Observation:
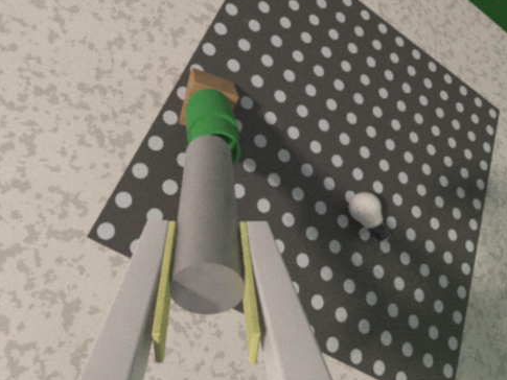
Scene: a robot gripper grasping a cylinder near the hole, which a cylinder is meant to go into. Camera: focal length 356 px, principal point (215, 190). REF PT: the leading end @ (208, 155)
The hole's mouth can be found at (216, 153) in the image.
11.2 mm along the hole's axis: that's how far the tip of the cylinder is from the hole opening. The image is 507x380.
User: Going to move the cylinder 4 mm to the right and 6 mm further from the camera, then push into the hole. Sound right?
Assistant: No. Tilt the cylinder's back end 4° to the right and 3° further from the camera, pivoting on its leading end. Then make that move, and slide it straight in.
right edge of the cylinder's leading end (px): (231, 152)
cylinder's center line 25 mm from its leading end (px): (208, 185)
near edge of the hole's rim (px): (213, 133)
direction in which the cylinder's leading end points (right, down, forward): [-0.01, -0.55, 0.83]
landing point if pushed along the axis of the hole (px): (206, 144)
